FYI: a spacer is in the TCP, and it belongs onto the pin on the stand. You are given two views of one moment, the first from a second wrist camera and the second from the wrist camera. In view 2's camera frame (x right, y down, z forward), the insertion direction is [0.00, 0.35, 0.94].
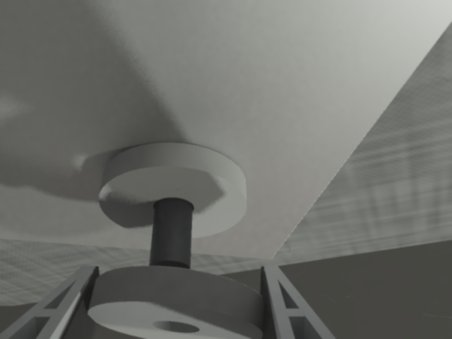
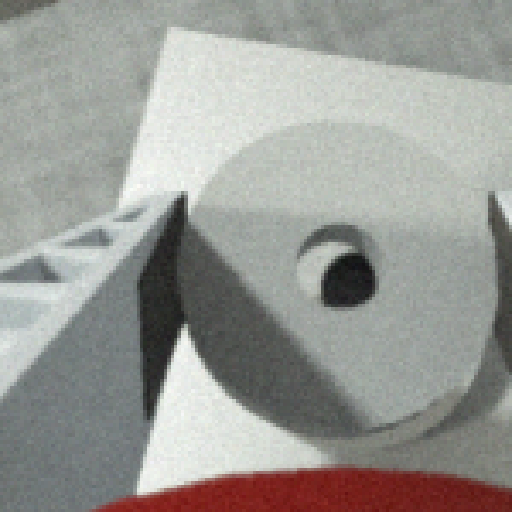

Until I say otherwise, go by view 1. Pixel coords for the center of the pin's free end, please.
(169, 268)
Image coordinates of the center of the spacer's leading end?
(180, 295)
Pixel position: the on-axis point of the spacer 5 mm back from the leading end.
(177, 314)
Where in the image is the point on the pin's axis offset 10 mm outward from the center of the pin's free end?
(167, 304)
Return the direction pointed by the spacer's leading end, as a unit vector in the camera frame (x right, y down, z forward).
[0.10, -0.84, 0.53]
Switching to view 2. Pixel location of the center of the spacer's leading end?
(335, 283)
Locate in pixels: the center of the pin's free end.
(358, 286)
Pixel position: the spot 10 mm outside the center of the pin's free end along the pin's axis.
(359, 268)
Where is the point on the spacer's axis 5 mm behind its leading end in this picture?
(338, 272)
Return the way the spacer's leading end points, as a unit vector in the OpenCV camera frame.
[-0.10, 0.38, 0.92]
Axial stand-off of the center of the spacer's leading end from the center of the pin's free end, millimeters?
8 mm
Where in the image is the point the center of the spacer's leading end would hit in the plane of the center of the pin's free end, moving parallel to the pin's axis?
(335, 297)
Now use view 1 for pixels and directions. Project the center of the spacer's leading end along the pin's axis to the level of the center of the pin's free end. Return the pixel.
(182, 266)
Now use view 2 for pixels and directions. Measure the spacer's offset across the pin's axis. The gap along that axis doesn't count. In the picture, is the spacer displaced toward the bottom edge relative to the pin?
Yes
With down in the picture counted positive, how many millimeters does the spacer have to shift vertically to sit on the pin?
-2 mm
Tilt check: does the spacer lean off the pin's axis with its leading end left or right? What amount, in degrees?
5.9° left
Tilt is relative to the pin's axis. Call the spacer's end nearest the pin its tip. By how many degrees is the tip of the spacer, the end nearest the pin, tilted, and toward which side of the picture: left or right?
5.9° to the left
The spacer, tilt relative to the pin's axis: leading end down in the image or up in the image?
Down
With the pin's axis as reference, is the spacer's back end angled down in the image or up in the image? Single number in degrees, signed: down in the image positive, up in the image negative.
-1.9
